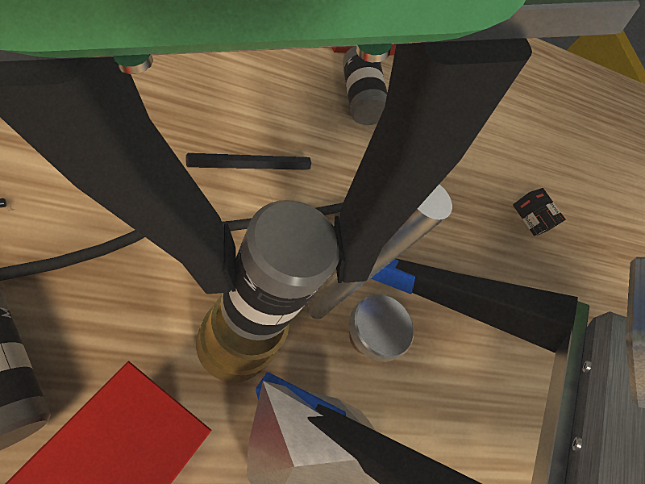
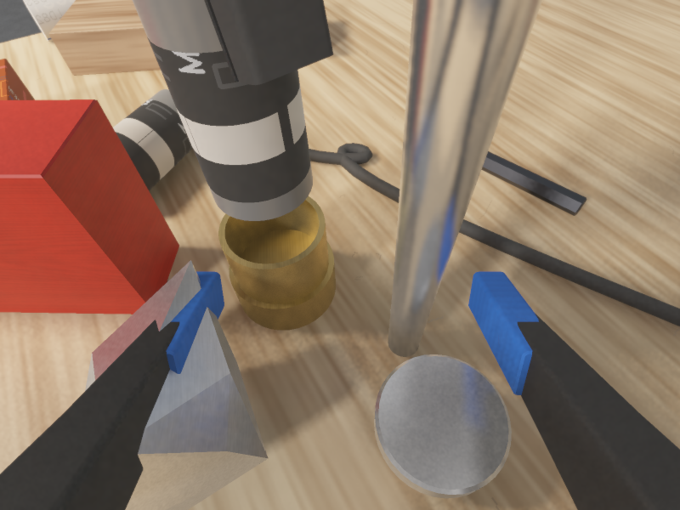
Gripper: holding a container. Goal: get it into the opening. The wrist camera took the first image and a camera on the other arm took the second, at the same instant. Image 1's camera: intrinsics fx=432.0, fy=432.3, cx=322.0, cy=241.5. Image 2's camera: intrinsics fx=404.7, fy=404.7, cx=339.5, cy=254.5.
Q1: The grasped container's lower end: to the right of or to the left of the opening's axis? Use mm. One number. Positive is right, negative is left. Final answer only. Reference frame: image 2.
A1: 0.6
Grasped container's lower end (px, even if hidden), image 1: (256, 306)
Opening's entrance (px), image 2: (272, 225)
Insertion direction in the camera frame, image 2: [0.04, 0.60, 0.80]
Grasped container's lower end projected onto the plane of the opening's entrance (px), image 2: (272, 221)
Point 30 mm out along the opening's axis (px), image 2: (254, 155)
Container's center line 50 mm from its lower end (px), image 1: (286, 255)
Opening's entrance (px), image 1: (251, 320)
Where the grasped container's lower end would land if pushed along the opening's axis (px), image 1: (248, 317)
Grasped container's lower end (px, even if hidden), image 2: (264, 189)
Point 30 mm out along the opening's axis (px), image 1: (268, 296)
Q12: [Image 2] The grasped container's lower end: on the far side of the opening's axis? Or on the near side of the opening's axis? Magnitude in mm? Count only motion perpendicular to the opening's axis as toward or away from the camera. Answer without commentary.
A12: Far side, 1.6 mm
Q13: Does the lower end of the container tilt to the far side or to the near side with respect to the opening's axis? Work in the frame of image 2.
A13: Near side
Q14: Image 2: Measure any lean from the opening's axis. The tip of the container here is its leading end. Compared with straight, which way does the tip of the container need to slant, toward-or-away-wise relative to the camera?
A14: Away from the camera
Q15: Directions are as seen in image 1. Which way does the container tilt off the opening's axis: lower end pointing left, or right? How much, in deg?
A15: Right, 2 degrees
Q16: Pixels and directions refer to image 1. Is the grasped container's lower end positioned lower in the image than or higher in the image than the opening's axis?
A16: Higher
